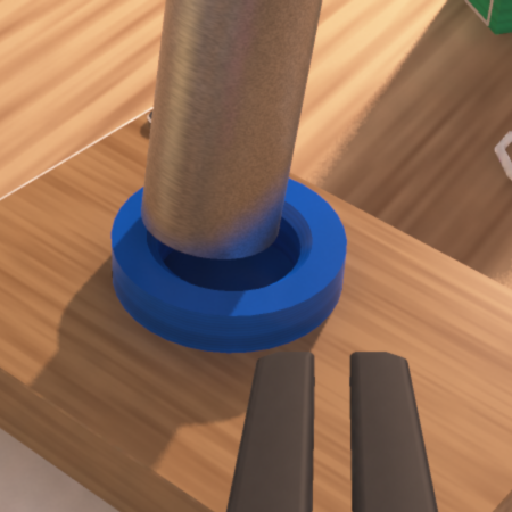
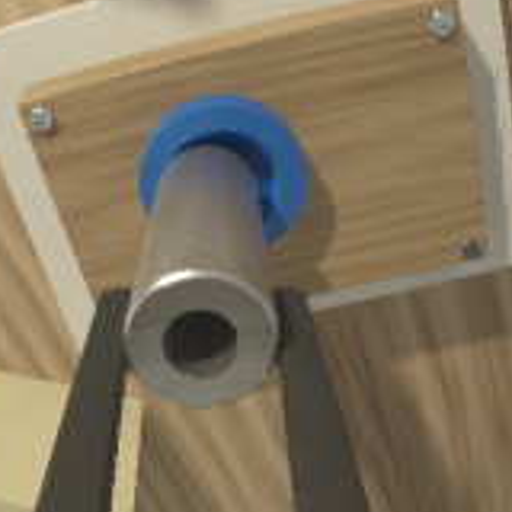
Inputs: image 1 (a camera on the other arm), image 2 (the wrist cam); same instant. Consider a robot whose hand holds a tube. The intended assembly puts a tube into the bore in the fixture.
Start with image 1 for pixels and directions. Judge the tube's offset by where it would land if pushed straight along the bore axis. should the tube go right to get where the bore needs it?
yes
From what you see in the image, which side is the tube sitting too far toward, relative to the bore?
The left
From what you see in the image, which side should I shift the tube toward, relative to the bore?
The right
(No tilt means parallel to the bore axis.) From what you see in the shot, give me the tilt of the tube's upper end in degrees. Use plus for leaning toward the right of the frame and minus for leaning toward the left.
5.9°
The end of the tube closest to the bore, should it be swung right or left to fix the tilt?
It should be swung right.
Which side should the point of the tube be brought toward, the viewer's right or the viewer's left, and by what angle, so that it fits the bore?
The viewer's right, 5.9°
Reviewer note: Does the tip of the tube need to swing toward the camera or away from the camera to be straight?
The tip needs to swing 5.7° away from the camera.
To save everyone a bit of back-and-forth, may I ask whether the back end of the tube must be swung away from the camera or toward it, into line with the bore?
Toward
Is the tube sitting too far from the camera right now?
Yes
